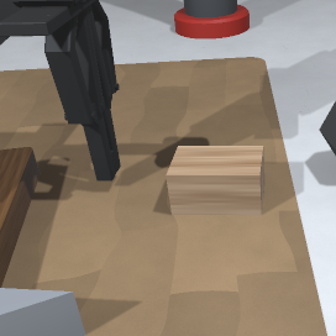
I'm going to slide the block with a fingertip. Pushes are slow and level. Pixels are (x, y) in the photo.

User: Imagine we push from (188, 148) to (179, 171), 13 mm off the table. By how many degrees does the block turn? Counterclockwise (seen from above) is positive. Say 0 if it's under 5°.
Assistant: 26
